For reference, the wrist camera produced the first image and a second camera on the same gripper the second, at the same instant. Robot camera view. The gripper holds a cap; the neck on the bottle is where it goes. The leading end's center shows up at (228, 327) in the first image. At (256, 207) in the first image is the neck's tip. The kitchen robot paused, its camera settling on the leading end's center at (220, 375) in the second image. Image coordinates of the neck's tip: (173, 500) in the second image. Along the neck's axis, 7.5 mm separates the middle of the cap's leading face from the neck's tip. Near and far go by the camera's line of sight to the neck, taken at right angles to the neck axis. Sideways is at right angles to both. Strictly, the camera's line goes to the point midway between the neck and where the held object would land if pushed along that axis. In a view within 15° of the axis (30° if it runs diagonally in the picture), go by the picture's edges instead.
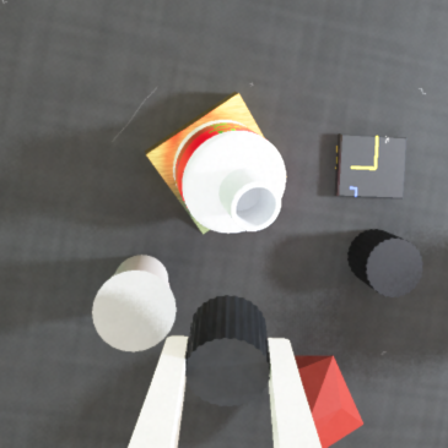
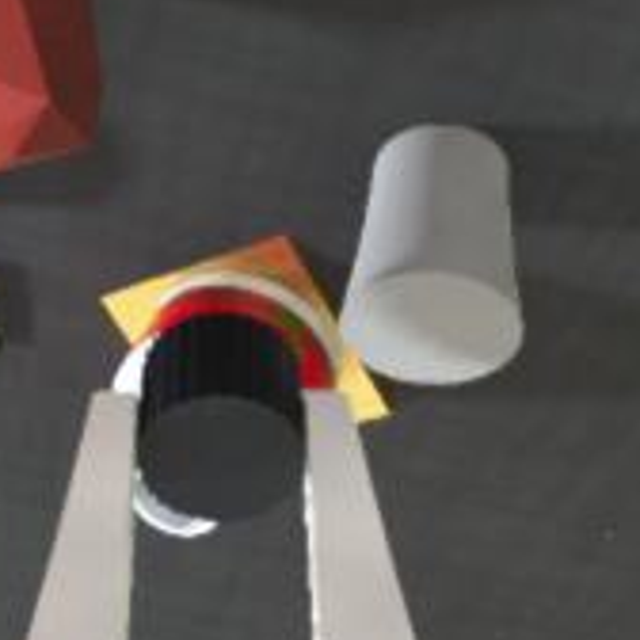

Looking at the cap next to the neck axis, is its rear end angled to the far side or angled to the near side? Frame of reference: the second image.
near side
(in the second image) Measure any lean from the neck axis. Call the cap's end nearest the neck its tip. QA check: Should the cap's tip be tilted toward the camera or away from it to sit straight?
The tip should be tilted 7° toward the camera.
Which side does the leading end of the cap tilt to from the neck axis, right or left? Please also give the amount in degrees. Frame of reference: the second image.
16° left
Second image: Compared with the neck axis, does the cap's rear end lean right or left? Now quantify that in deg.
16° right
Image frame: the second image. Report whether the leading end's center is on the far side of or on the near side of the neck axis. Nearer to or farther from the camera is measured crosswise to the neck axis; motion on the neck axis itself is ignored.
near side
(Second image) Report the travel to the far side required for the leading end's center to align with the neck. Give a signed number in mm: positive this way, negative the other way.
36
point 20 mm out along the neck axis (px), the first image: (283, 237)
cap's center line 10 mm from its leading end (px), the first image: (227, 351)
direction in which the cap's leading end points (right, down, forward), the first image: [0.02, -0.31, 0.95]
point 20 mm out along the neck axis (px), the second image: (129, 588)
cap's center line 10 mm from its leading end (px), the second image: (220, 422)
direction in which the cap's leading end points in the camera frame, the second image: [0.00, -0.66, 0.75]
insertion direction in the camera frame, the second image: [0.30, -0.64, 0.70]
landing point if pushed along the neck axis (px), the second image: (236, 343)
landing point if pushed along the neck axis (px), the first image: (221, 311)
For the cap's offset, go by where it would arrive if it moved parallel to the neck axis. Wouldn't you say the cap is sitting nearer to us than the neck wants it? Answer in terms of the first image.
No
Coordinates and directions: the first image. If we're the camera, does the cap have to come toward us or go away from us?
toward us
